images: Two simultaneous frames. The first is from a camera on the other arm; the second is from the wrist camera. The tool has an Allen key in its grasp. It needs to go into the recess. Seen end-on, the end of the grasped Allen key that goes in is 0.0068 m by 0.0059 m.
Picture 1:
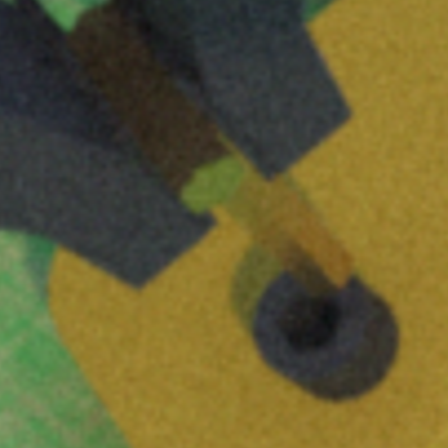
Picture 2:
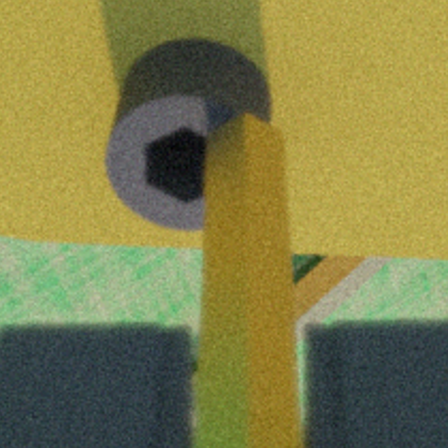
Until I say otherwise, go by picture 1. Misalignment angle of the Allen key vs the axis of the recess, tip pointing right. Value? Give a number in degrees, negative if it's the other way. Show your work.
Tip at (326, 268)
50 mm back along its center line: (124, 61)
If it were straight, that would be at (120, 110)
The difference has a component of 2.9 px right
At about 10.01 px/mm, that's 2.9 / 10.01 = 0.3 mm
Its tail end leans asin(0.3 / 50) = 0° that way
Answer: 0
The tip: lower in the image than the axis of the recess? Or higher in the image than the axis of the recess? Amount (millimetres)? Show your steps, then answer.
Tip at (326, 268), recess at (309, 319)
Gap along the axis ≈ 1.3 mm
Pushed straight in, it lands at (331, 271)
Its miss has a component of 45.2 px up in the image
Scale that way ≈ 9.05 px/mm
Offset = 45.2 / 9.05 = 5.0 mm
Answer: 5.0 mm higher
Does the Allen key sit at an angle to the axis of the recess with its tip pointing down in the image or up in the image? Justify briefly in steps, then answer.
Tip at (326, 268)
50 mm back along its center line: (124, 61)
If it were straight, that would be at (120, 110)
The difference has a component of 48.9 px up in the image
At about 10.2 px/mm, that's 48.9 / 10.2 = 4.8 mm
Its tail end leans asin(4.8 / 50) = 6° that way, so its tip points down in the image
Answer: Down
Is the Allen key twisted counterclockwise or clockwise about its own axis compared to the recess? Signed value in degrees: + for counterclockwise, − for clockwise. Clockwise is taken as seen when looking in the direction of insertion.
1
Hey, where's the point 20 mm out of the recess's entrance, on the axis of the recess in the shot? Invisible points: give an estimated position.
(233, 264)
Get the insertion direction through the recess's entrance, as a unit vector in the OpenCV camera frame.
[0.41, 0.28, 0.87]
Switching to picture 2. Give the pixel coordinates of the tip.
(245, 148)
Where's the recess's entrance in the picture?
(186, 165)
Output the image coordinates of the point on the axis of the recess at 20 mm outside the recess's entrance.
(159, 335)
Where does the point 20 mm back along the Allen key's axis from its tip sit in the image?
(247, 302)
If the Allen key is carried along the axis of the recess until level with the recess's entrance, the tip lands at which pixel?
(246, 139)
